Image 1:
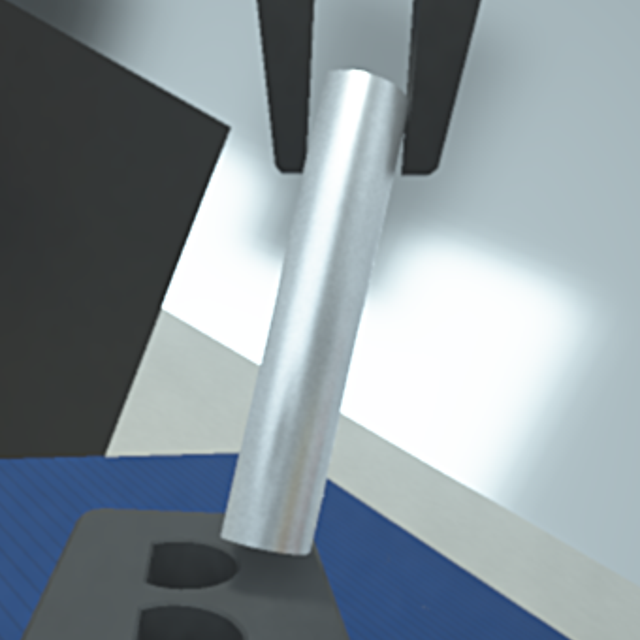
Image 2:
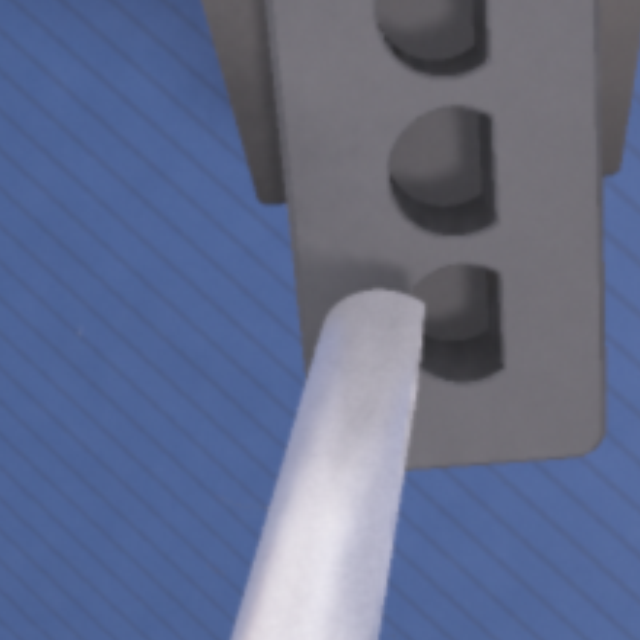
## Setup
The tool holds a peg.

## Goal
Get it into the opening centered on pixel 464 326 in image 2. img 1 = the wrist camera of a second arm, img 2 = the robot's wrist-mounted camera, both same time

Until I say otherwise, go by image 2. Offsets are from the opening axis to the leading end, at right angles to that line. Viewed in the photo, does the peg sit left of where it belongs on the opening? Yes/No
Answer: Yes

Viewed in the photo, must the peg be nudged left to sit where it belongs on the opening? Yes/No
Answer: No

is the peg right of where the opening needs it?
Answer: no

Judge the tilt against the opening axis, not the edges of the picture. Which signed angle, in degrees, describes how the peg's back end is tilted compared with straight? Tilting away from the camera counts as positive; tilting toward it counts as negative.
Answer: +12°

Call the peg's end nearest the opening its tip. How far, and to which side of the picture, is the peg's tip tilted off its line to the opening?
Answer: 12° to the right

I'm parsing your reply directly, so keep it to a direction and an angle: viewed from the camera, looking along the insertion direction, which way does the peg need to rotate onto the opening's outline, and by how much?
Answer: counterclockwise 8°

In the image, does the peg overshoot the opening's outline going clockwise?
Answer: Yes.

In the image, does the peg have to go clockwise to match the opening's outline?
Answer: No.
